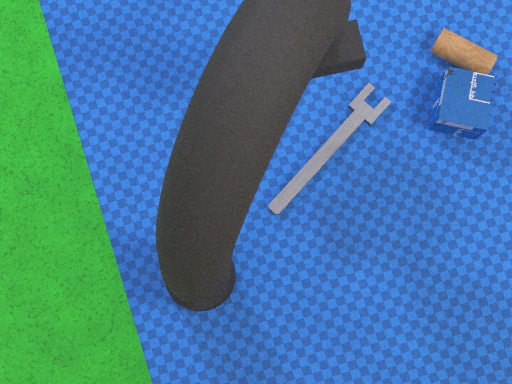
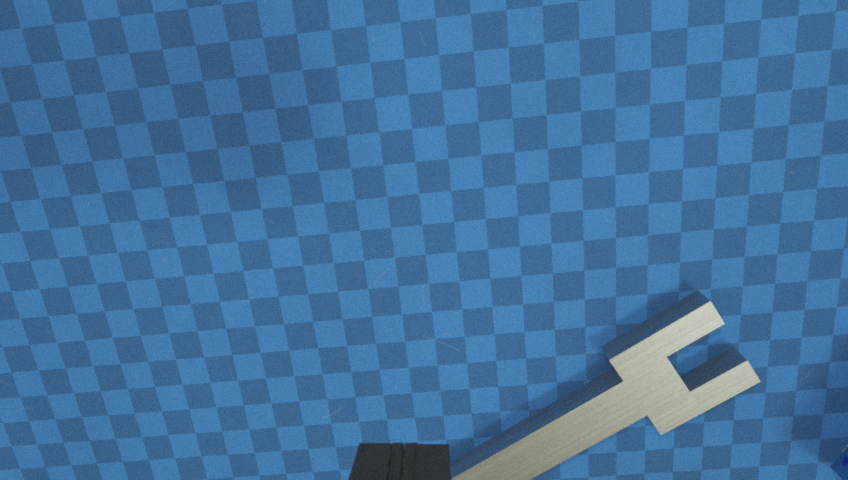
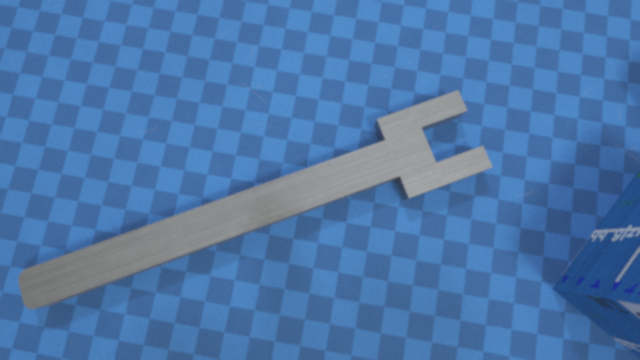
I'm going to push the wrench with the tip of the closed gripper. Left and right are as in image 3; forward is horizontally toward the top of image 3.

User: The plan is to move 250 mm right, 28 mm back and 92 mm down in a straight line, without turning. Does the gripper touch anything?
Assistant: Yes.
